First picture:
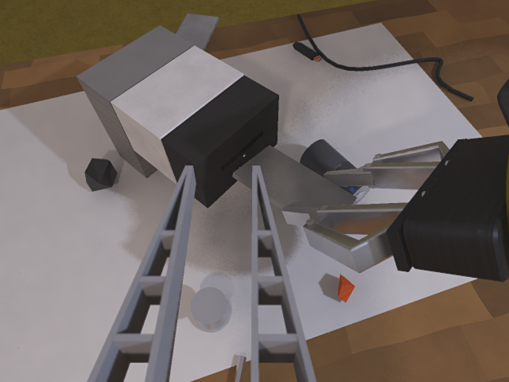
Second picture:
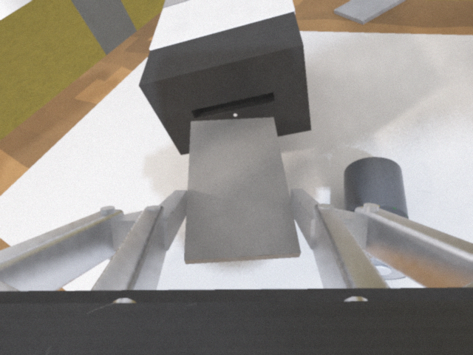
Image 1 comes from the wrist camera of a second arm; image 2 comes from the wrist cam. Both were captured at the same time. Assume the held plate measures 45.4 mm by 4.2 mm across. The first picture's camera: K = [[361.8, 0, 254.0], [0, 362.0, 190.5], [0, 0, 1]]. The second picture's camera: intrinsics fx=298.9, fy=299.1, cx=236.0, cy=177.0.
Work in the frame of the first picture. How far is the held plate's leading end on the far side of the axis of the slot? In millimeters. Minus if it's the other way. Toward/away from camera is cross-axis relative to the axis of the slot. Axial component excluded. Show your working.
The first picture: tip at (251, 160), slot at (243, 150)
The second picture: tip at (232, 121), slot at (232, 106)
Let g be the gap along the axis, d the offset away from the first picture's camera, and s the offset downward in the first picture
s ≈ 2.5 mm
In the first picture it looks 9.1 mm out along the axis: 0.89 g + 0.45 d = 9.1
In the second picture it looks 0.0 mm across the axis (right is positive): 0.71 d - 0.71 s = 0.0
Solving: g = 9.0 mm, d = 2.5 mm
Answer: +2.5
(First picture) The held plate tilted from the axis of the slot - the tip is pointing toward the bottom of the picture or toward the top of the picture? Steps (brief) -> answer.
Tip at (251, 160)
50 mm back along its center line: (306, 194)
If it were straight, that would be at (304, 196)
The difference has a component of 2.4 px toward the top of the picture
At about 1.41 px/mm, that's 2.4 / 1.41 = 1.7 mm
Its back end leans asin(1.7 / 50) = 2° that way, so its tip points toward the bottom of the picture
Answer: Down
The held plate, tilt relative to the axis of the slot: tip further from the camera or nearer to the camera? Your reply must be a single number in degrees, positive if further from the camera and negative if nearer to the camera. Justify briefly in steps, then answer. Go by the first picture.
If it were straight, the held plate would be seen about 65° from end-on
It's seen about 67° from end-on
Its back end leans 67 - 65 = 2° further from the camera, so its tip points nearer to the camera
Answer: -2
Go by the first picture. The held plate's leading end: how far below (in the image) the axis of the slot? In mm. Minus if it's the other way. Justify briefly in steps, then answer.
Tip at (251, 160), slot at (243, 150)
Gap along the axis ≈ 8.9 mm
Pushed straight in, it lands at (242, 154)
Its miss has a component of 3.3 px toward the bottom of the picture
Scale that way ≈ 1.31 px/mm
Offset = 3.3 / 1.31 = 2.5 mm
Answer: +2.5
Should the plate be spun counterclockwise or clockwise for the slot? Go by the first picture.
Counterclockwise
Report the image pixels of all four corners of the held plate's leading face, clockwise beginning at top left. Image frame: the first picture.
(232, 172), (269, 144), (268, 148), (232, 176)
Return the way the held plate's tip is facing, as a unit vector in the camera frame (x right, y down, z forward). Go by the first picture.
[-0.78, -0.52, 0.34]
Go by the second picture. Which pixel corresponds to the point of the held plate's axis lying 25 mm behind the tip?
(235, 155)
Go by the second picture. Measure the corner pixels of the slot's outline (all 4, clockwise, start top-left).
(191, 110), (273, 92), (275, 101), (195, 118)
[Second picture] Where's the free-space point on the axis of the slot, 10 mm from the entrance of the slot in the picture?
(232, 118)
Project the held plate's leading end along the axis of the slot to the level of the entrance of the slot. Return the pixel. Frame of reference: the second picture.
(232, 111)
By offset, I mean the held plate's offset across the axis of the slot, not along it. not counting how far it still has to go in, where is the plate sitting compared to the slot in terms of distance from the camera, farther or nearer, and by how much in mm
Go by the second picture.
farther, 3.6 mm
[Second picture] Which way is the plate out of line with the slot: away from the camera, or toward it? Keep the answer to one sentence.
It is out of line away from the camera.
